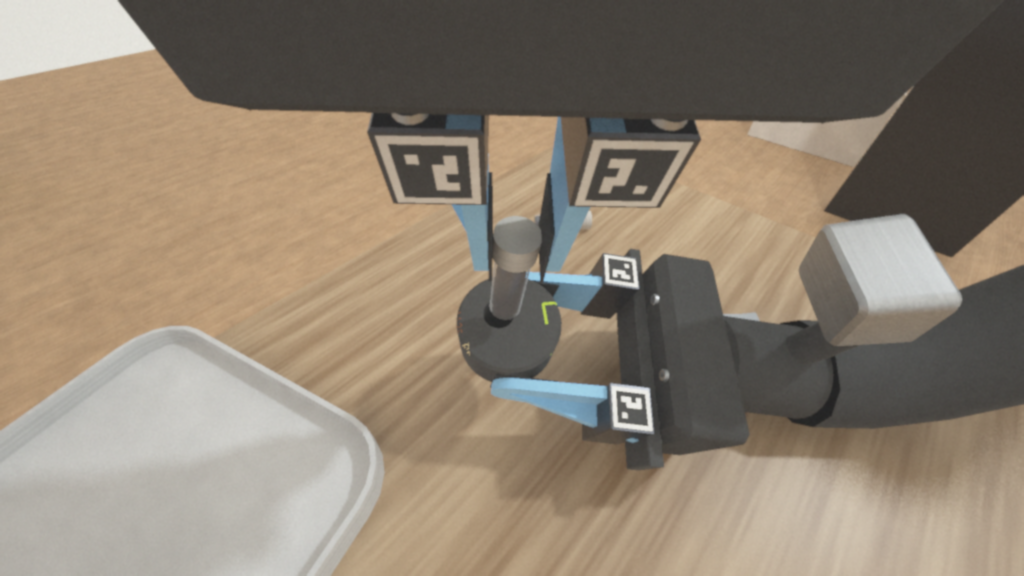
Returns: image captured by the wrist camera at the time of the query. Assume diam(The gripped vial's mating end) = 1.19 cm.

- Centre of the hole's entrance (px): [498, 313]
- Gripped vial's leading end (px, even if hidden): [504, 307]
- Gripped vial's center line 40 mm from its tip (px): [516, 242]
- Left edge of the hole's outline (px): [483, 312]
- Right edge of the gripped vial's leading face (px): [518, 308]
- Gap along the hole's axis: 11.9 mm
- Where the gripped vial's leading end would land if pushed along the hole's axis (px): [503, 319]
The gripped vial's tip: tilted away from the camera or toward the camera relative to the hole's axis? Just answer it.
Toward
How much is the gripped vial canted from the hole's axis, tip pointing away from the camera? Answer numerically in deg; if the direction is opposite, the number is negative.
-4
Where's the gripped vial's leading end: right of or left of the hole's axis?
Right
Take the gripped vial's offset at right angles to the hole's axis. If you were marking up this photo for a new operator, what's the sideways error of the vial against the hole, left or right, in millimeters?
Right, 2.3 mm
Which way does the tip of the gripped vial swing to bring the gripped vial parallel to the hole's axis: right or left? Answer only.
Right
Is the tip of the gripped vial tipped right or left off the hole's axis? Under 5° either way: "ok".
ok
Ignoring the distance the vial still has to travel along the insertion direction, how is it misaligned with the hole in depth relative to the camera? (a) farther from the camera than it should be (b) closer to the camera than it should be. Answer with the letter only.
b
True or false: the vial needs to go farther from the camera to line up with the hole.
True
